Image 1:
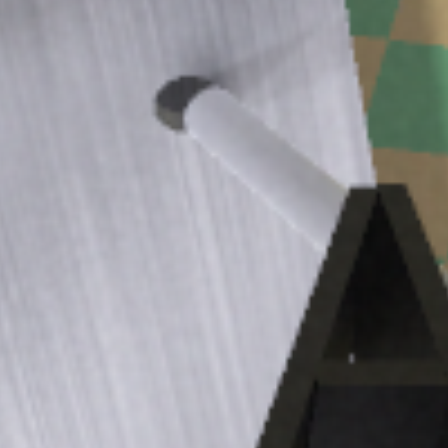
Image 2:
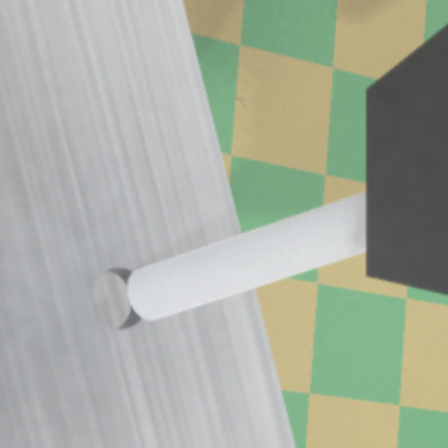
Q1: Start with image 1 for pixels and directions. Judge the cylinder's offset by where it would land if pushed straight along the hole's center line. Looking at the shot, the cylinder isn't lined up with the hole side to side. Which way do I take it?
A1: Left
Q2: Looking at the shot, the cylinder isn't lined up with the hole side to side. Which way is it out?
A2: Right
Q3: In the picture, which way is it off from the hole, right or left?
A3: right
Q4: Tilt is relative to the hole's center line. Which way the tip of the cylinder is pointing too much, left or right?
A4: It points too much to the left.
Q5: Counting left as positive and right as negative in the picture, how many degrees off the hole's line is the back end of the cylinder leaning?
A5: -19°
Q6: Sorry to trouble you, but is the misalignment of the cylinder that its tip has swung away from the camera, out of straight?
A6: Yes
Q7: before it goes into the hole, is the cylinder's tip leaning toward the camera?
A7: no
